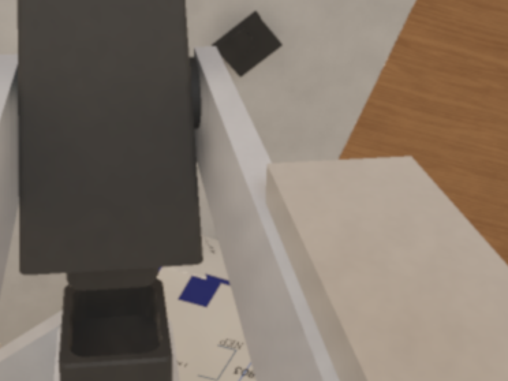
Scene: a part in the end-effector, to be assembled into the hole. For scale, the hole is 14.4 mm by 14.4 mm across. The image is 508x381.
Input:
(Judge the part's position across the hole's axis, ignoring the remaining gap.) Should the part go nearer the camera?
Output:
Yes
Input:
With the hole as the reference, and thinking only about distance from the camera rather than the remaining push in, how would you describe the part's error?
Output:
Further from the camera than the target
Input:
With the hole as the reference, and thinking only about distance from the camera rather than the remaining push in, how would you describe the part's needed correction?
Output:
Closer to the camera
